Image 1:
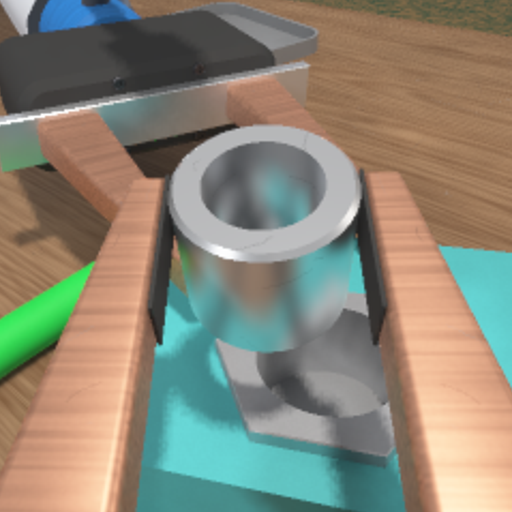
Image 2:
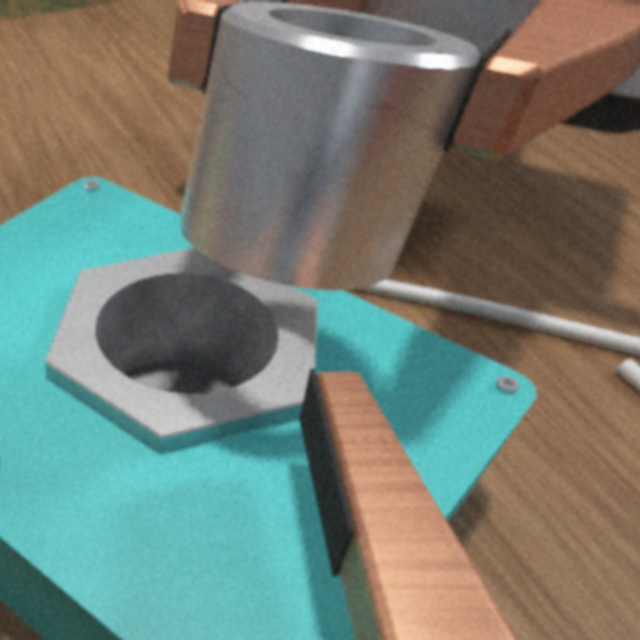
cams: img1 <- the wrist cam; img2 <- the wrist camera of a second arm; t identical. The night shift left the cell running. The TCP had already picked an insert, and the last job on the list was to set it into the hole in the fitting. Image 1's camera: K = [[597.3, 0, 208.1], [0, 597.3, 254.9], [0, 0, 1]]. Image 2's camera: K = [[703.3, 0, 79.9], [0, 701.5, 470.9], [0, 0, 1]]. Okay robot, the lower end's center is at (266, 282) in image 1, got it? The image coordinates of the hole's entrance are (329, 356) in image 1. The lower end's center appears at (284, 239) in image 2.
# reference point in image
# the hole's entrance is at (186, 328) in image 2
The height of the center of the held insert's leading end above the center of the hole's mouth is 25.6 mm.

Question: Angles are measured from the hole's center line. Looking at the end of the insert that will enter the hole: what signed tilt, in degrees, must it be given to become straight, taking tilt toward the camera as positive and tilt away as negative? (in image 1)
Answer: 13°

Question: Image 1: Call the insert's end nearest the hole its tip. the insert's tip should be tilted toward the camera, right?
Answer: yes

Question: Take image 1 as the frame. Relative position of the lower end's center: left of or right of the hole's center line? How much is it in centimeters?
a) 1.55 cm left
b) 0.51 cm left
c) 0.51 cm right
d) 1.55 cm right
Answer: a

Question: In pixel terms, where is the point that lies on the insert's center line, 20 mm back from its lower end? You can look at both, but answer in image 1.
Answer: (264, 223)

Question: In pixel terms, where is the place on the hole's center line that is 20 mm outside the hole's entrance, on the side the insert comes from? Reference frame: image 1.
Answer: (334, 297)

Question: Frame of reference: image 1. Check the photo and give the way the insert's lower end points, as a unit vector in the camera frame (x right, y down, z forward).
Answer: [0.10, 0.63, 0.77]

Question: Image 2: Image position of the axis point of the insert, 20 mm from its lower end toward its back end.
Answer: (324, 113)

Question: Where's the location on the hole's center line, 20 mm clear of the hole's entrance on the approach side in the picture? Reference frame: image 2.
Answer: (195, 244)

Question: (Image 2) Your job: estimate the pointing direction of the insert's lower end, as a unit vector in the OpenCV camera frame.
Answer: [-0.11, 0.75, 0.65]

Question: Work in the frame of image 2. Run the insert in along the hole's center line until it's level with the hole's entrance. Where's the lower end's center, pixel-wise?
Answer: (258, 351)

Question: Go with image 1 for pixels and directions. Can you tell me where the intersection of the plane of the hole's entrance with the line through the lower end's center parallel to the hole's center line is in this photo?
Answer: (267, 359)

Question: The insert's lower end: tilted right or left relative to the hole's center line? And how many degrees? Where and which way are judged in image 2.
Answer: 5° left

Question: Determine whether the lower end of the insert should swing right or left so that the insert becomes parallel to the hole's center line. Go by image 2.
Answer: Right
